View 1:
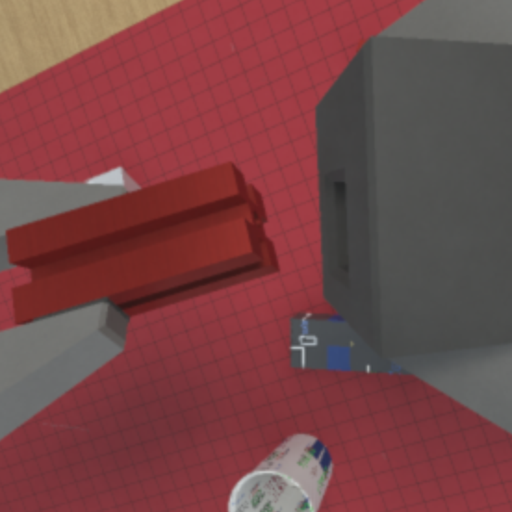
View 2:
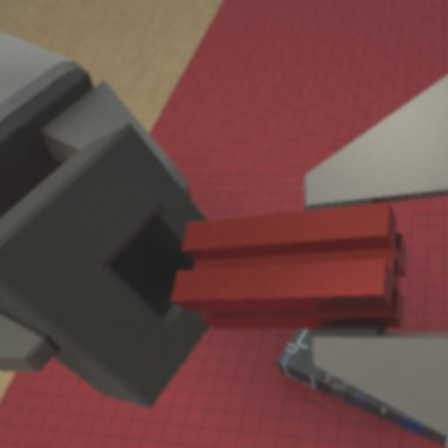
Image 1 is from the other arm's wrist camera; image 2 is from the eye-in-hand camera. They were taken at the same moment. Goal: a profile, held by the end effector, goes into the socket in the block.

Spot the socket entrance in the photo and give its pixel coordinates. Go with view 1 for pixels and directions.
(335, 226)
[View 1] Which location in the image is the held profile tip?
(257, 219)
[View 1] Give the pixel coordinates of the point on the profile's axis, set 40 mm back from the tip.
(83, 272)
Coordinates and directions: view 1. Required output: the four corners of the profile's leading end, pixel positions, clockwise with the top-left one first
(231, 161), (261, 194), (280, 271), (252, 251)
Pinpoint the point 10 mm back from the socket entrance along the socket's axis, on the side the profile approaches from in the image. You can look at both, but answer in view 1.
(290, 228)
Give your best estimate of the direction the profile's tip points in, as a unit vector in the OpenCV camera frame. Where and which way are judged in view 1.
[0.96, -0.29, 0.00]
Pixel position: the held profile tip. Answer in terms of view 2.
(203, 278)
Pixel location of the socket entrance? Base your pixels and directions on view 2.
(163, 266)
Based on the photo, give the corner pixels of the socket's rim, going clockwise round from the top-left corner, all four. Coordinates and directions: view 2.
(161, 212), (207, 266), (166, 319), (112, 265)
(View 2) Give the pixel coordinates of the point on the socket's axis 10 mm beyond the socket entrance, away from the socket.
(184, 264)
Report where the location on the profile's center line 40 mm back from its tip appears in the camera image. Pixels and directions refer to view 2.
(357, 270)
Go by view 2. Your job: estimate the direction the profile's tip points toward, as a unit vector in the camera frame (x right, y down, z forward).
[-0.93, 0.01, 0.38]
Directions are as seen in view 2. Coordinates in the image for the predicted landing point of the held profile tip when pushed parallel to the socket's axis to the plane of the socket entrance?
(167, 280)
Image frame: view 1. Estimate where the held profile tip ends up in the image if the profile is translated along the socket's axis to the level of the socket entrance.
(332, 216)
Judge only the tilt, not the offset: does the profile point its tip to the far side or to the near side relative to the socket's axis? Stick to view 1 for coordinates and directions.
near side
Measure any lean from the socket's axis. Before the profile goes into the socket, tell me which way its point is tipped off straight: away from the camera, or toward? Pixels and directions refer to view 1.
Toward
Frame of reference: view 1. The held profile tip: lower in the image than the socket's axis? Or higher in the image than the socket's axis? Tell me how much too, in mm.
higher, 2.2 mm
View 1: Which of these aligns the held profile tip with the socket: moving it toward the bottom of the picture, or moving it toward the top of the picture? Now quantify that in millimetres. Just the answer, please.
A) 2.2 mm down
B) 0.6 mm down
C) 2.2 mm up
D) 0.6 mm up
A
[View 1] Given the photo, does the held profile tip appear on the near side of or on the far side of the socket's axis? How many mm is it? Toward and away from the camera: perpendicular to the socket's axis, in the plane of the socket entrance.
far side, 3.3 mm
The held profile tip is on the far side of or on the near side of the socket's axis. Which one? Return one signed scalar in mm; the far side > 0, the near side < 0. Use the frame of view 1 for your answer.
3.3
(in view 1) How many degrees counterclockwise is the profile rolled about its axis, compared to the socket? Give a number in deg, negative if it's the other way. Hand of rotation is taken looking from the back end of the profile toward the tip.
22
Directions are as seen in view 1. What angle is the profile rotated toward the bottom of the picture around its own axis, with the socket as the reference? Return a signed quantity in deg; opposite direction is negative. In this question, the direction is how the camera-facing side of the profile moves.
-22
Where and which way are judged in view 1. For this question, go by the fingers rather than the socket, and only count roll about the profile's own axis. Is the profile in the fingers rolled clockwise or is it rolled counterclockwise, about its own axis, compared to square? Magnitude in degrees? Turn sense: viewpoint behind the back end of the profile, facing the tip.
clockwise, 26°
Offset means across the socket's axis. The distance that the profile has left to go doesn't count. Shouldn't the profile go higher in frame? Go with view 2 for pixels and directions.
Yes
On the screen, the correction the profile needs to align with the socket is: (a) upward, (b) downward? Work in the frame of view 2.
(a) upward
